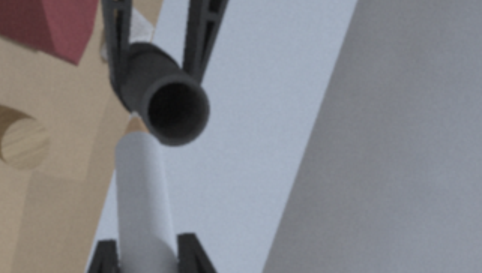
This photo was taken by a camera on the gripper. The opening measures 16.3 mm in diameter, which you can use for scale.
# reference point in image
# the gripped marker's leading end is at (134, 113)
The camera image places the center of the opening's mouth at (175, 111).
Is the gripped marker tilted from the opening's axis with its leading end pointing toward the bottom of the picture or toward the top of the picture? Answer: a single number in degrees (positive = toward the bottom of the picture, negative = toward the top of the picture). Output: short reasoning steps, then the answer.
Leading end at (134, 113)
50 mm back along its center line: (144, 215)
If it were straight, that would be at (167, 161)
The difference has a component of 55.8 px toward the bottom of the picture
At about 4.24 px/mm, that's 55.8 / 4.24 = 13.2 mm
Its rear end leans asin(13.2 / 50) = 15° that way, so its leading end points toward the top of the picture
Answer: -15

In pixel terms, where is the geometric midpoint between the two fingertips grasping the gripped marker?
(148, 262)

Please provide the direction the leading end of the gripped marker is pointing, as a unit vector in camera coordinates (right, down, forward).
[-0.10, -0.68, 0.73]

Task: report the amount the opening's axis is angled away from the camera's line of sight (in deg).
16°

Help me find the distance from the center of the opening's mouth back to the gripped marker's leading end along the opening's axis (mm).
1.3 mm

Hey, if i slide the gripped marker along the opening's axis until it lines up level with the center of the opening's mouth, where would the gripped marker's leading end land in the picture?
(133, 112)
